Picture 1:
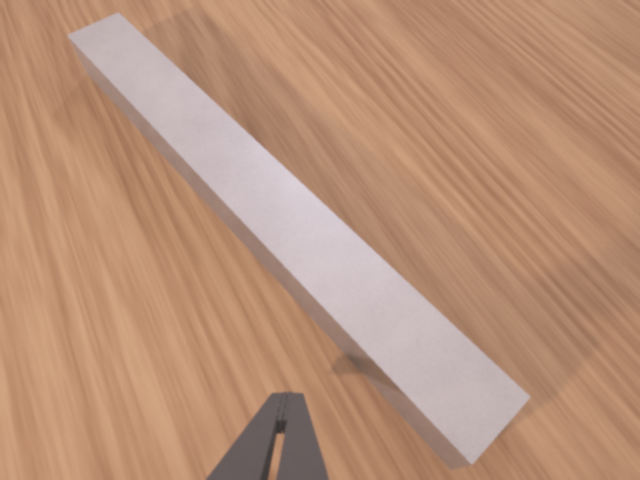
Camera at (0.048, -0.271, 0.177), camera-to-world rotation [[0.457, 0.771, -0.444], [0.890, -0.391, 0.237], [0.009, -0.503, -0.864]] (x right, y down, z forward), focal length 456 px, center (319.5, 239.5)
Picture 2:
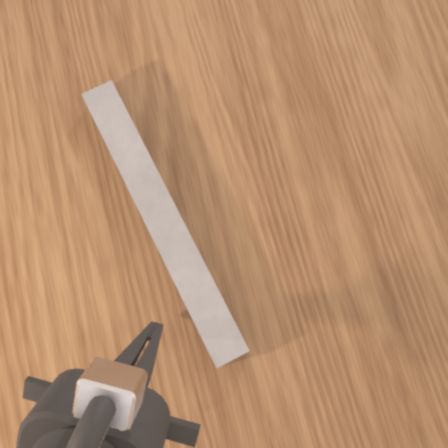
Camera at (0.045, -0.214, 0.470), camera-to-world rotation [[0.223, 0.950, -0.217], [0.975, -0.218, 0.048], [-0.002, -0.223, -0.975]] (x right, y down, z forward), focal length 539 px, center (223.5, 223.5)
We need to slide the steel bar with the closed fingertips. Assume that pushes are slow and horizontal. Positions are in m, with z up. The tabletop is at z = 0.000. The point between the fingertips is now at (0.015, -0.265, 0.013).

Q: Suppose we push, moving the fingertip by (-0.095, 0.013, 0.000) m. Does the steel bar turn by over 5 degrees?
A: No.

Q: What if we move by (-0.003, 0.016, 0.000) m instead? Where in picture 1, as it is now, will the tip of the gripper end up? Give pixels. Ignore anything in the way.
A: (324, 368)

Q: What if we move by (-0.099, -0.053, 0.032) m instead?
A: (27, 191)

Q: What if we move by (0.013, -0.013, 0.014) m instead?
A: (265, 449)
